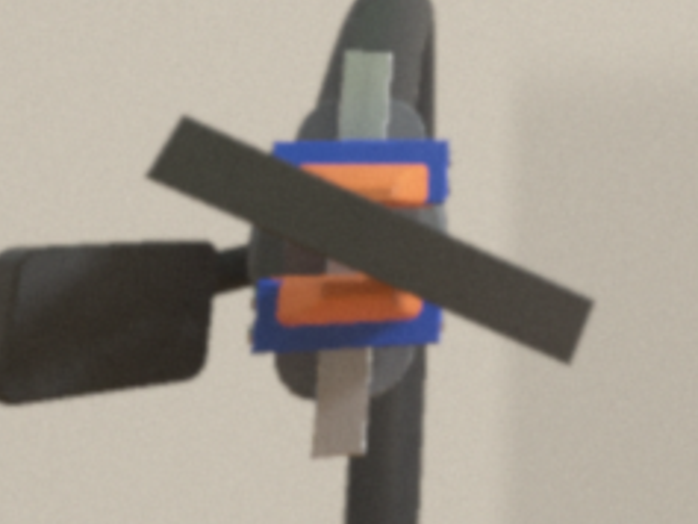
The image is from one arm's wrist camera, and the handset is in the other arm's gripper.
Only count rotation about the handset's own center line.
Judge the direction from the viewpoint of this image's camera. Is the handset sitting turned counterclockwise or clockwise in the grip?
clockwise
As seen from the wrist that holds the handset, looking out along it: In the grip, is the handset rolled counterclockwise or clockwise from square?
counterclockwise
